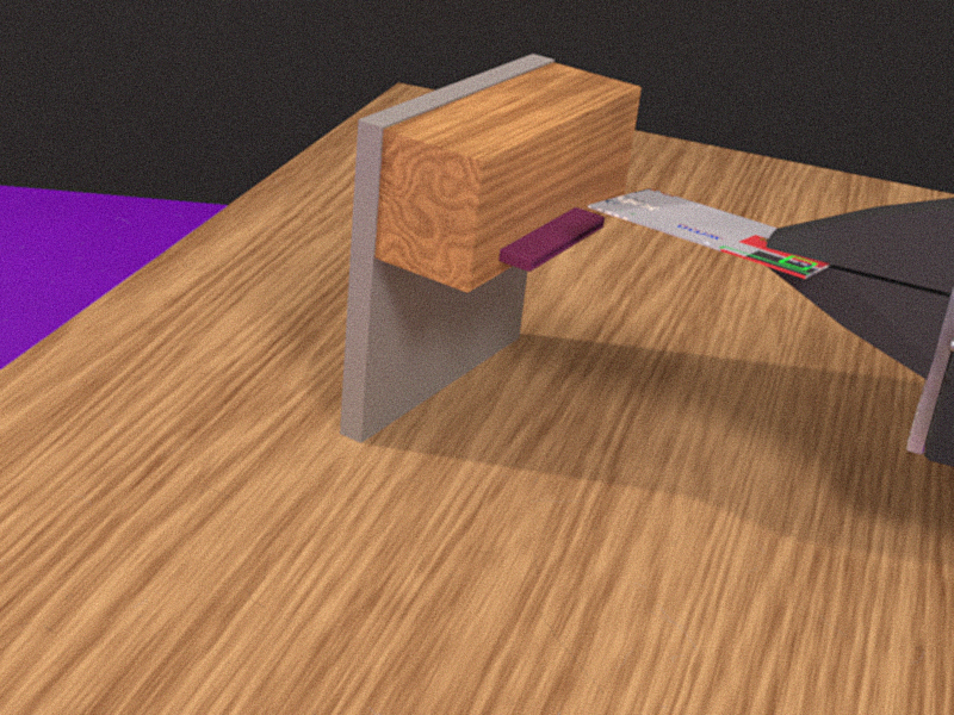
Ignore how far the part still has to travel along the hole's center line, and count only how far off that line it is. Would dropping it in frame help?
Yes

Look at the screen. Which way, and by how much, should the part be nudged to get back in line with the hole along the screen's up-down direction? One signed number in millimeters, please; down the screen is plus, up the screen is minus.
+22.8 mm

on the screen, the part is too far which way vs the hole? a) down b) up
b

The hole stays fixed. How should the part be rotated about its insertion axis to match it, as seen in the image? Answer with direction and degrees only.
counterclockwise 9 degrees

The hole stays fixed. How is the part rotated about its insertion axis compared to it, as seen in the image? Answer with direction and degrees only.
clockwise 9 degrees

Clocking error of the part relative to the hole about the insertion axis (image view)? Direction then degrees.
CW 9 deg

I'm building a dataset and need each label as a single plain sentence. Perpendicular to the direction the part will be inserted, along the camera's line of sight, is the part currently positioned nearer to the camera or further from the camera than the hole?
It is positioned further from the camera.

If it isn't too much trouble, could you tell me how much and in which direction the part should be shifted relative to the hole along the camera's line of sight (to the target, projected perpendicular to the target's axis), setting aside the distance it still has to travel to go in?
8.4 mm toward the camera

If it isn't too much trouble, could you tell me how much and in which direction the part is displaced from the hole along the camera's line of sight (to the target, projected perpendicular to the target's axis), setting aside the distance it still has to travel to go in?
8.4 mm away from the camera
